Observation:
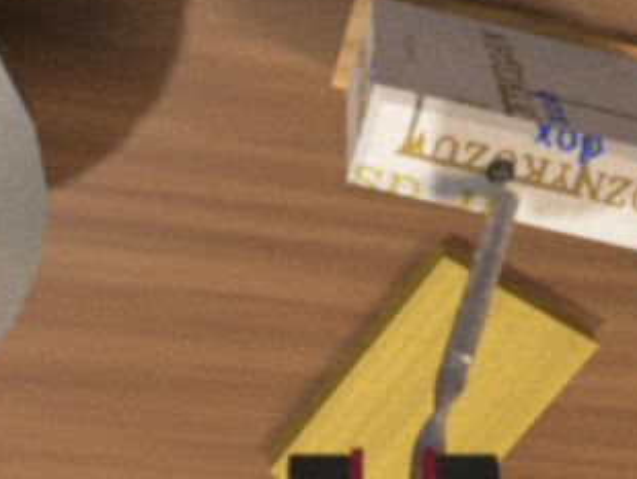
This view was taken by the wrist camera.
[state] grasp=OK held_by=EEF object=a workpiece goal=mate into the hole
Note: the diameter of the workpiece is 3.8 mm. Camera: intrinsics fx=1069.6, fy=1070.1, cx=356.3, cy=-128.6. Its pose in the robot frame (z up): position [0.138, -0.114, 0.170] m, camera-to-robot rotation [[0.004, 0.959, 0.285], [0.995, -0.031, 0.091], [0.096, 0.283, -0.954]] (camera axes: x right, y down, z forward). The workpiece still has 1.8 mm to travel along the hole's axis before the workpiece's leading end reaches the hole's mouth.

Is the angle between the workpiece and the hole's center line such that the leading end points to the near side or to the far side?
Near side

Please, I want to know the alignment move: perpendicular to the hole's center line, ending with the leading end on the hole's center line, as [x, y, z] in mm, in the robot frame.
[-3.0, -0.8, -0.1]

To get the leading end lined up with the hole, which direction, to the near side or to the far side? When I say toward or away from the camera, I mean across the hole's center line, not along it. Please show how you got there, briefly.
Leading end at (507, 196), hole at (500, 171)
Gap along the axis ≈ 1.8 mm
Pushed straight in, it lands at (505, 189)
Its miss has a component of 19.3 px to the far side
Scale that way ≈ 6.18 px/mm
Offset = 19.3 / 6.18 = 3.1 mm
So: Near side

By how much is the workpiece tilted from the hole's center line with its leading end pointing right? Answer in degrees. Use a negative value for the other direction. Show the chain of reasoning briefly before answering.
Leading end at (507, 196)
30 mm back along its center line: (449, 385)
If it were straight, that would be at (544, 341)
The difference has a component of 105.0 px left
At about 8.48 px/mm, that's 105.0 / 8.48 = 12.4 mm
Its rear end leans asin(12.4 / 30) = 24° that way, so its leading end points right
So: 24

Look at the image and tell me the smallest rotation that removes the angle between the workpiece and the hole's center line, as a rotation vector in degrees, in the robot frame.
[-21, -18, -2]

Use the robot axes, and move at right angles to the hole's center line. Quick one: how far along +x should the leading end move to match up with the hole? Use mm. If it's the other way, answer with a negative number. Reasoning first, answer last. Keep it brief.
Move right ≈ -0.1 mm, along [-0.25, 0.96, 0.08]
Move to the far side ≈ -3.1 mm, along [0.97, 0.25, 0.05]
x: -0.1 × -0.25 + -3.1 × 0.97 = -3.0 mm
So: -3.0

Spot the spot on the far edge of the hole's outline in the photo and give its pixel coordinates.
(503, 184)

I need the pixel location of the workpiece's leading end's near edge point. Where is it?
(503, 187)

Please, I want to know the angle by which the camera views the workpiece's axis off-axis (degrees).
50 deg

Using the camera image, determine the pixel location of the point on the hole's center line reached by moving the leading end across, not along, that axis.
(502, 178)
